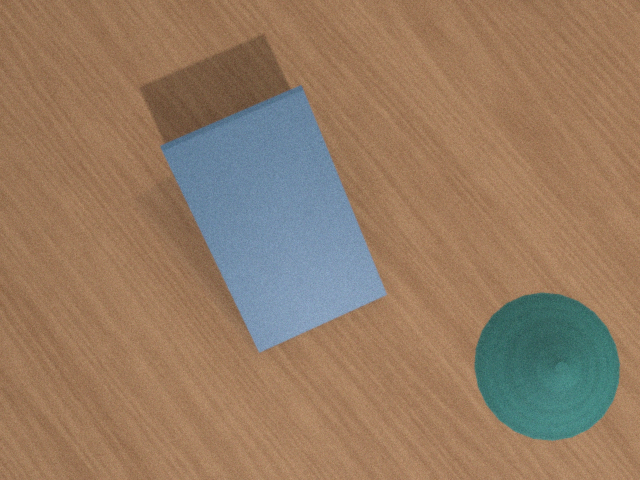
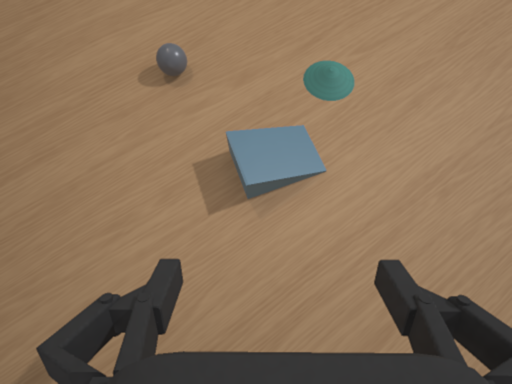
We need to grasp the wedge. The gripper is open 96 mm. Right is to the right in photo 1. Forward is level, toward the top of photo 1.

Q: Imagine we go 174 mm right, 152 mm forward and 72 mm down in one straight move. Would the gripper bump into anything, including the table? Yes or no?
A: No
